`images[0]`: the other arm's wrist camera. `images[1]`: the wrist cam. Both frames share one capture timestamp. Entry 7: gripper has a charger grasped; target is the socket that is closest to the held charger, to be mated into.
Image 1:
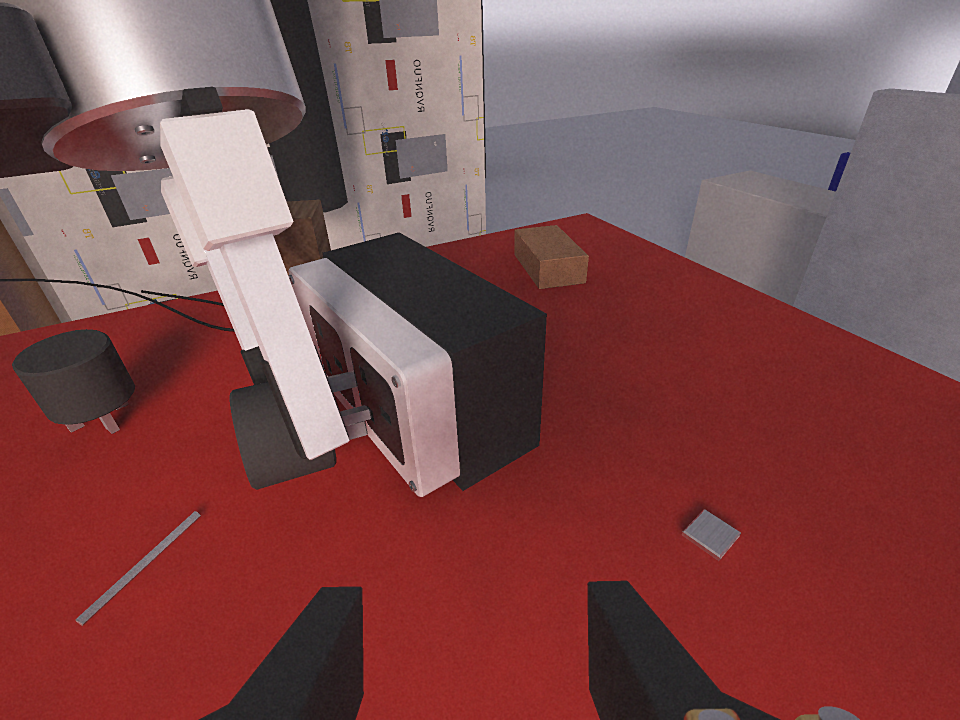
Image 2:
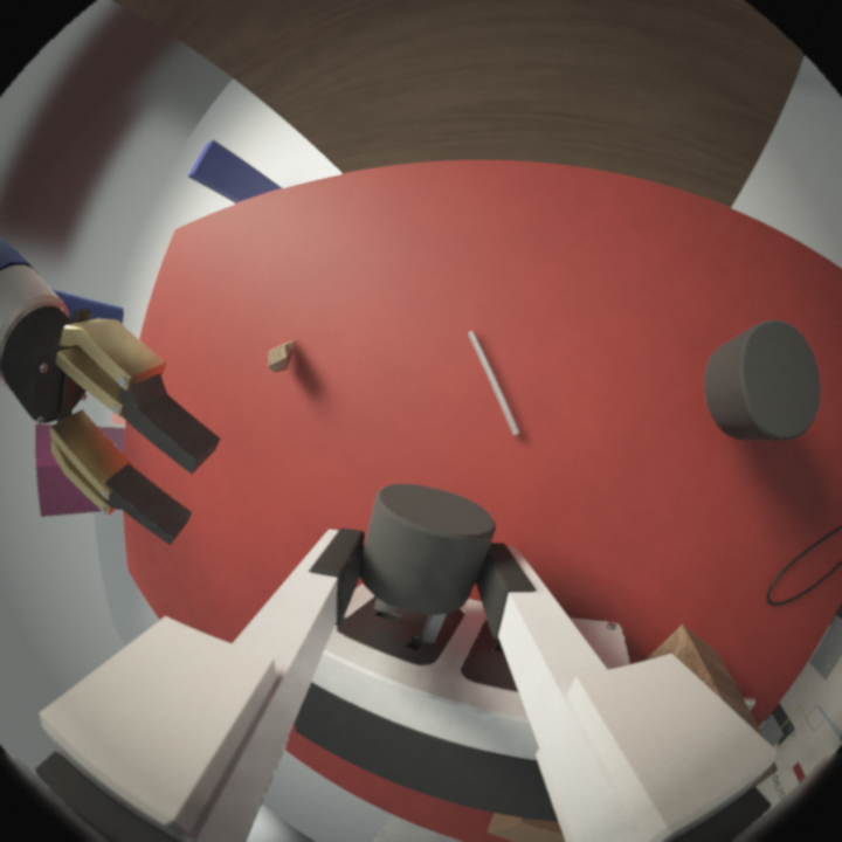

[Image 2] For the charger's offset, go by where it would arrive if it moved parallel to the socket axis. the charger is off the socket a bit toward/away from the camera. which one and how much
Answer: toward, 2 mm
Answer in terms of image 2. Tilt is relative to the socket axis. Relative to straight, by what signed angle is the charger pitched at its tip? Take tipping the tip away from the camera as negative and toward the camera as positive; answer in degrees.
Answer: -7°
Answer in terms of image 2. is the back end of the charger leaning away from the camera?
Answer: no
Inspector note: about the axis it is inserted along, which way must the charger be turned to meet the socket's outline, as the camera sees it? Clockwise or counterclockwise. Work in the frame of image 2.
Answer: clockwise
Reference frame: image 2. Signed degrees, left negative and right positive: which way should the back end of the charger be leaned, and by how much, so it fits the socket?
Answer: -9°
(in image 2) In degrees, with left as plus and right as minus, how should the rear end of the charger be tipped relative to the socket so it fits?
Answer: +9°
